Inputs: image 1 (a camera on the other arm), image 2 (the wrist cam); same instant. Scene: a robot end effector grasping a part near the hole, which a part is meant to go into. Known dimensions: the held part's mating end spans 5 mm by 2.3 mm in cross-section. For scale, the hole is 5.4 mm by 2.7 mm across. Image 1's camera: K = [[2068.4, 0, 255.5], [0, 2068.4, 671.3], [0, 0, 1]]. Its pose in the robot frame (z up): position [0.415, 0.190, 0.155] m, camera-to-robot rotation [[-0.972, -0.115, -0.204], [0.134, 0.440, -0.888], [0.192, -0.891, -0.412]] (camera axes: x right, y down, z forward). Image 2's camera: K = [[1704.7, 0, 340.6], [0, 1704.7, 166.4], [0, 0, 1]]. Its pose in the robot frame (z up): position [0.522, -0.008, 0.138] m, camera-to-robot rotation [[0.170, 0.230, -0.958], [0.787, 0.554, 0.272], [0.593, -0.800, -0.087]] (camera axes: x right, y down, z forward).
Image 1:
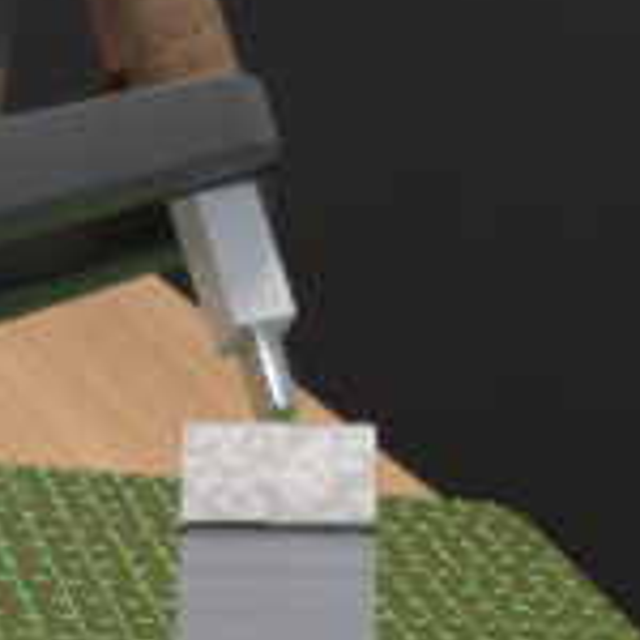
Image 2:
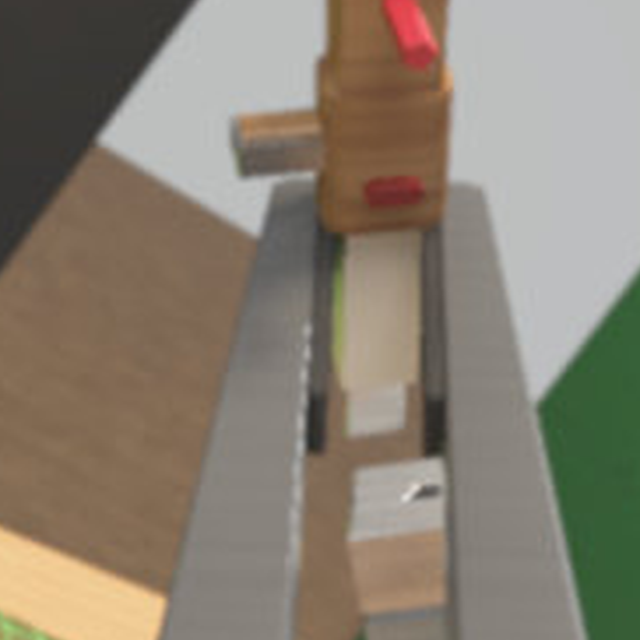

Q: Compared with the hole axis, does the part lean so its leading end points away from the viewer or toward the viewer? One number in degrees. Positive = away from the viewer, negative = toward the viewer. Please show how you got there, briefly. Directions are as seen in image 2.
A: If it were straight, the part would be seen about 65° from end-on
It's seen about 47° from end-on
Its tail end leans 65 - 47 = 18° toward the viewer, so its leading end points away from the viewer
Answer: +18
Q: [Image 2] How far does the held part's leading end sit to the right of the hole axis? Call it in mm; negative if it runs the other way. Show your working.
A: Leading end at x=372, y=424, hole at x=436, y=489
Gap along the axis ≈ 6.9 mm
Pushed straight in, it lands at x=386, y=494
Its miss has a component of 50.6 px to the left
Scale that way ≈ 11.34 px/mm
Offset = 50.6 / 11.34 = 4.5 mm
Answer: -4.5
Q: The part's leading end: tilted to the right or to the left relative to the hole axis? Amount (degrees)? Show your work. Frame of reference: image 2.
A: Leading end at x=372, y=424
30 mm back along its center line: x=381, y=138
If it were straight, that would be at x=310, y=95
The difference has a component of 61.7 px to the right
At about 12.52 px/mm, that's 61.7 / 12.52 = 4.9 mm
Its tail end leans asin(4.9 / 30) = 9° that way, so its leading end points to the left
Answer: Left, 9°
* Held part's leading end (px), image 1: x=282, y=418
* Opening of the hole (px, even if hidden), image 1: x=277, y=473
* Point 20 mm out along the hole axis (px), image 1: x=280, y=231
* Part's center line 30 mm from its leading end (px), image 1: x=166, y=53
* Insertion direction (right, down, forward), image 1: [-0.01, 0.93, -0.37]
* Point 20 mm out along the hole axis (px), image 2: x=398, y=279
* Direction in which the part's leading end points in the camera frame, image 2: [-0.01, 0.82, 0.57]
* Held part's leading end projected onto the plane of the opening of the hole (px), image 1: x=281, y=502
